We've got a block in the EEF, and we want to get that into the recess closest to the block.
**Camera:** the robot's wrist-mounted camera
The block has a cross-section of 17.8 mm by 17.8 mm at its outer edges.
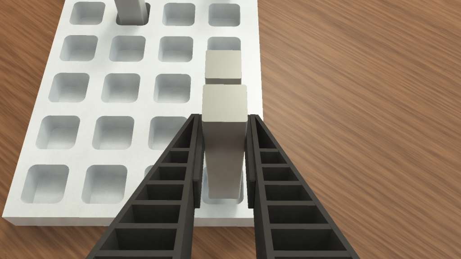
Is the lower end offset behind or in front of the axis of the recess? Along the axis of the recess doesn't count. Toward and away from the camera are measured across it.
in front
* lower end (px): [224, 184]
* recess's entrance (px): [222, 184]
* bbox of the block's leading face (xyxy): [208, 170, 239, 198]
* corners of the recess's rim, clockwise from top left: [202, 165], [243, 165], [243, 204], [201, 204]
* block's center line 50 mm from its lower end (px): [224, 144]
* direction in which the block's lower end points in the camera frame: [-0.02, 0.50, 0.87]
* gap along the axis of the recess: 6 mm
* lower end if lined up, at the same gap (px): [222, 180]
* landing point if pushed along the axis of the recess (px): [224, 188]
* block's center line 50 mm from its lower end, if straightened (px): [224, 144]
